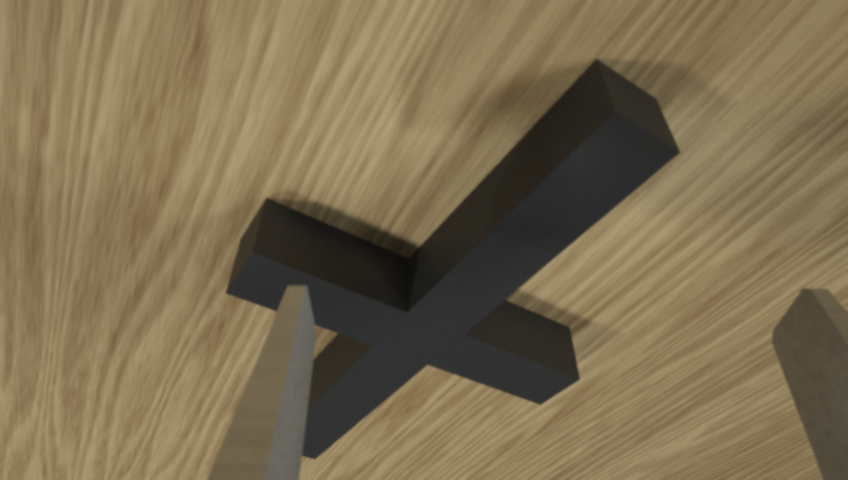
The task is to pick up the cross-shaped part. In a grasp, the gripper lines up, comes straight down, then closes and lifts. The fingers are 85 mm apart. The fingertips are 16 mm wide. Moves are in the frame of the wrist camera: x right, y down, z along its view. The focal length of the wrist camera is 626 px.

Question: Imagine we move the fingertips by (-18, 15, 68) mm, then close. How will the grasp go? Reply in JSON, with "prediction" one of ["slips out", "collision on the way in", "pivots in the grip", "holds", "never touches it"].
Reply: {"prediction": "holds"}

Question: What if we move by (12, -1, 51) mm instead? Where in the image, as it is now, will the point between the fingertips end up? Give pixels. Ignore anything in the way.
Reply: (557, 282)

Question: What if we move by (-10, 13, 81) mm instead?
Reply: (465, 320)

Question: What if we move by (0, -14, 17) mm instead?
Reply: (533, 232)

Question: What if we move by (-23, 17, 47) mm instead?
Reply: (422, 356)

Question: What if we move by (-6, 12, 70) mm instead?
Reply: (479, 324)

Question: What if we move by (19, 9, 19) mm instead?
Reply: (620, 342)
